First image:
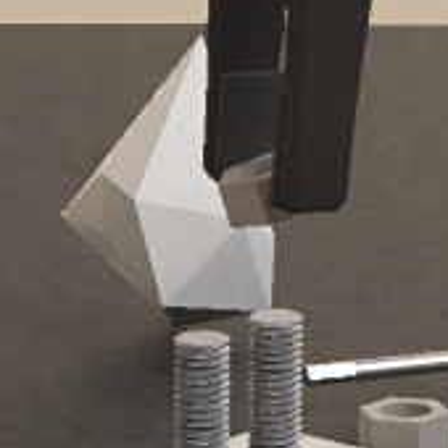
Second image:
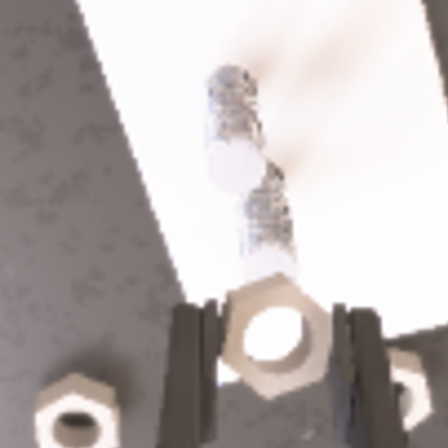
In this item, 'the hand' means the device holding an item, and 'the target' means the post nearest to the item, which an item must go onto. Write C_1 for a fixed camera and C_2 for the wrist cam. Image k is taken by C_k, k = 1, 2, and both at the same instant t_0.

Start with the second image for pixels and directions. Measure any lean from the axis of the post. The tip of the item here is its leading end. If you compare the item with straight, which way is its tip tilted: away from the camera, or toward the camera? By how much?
Away from the camera, 14.6 degrees
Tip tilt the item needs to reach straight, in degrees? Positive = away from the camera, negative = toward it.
-14.6°
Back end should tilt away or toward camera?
away
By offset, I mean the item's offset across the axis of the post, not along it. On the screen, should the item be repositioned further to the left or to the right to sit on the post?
It should be repositioned further to the right.
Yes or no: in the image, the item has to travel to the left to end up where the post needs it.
No
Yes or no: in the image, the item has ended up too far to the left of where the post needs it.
Yes
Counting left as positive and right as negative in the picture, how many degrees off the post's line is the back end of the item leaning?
-8.9°
